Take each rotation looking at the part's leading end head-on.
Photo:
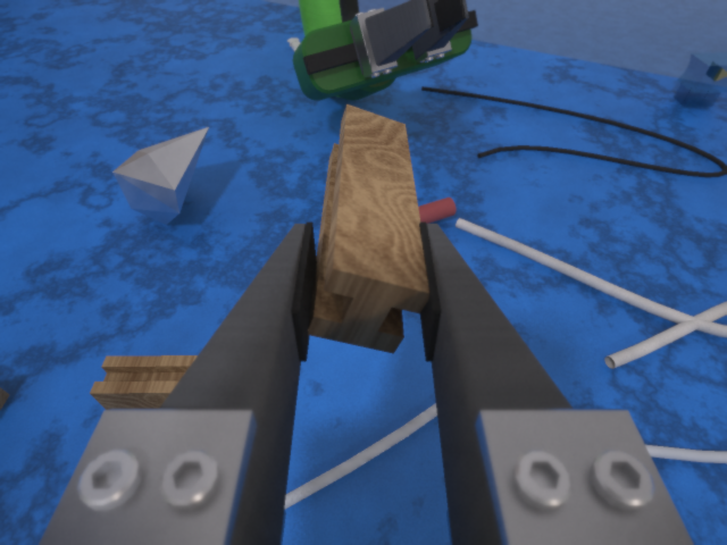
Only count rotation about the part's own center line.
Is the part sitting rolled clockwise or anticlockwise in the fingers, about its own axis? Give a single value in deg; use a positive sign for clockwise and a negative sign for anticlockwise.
-19

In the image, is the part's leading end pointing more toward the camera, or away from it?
Away
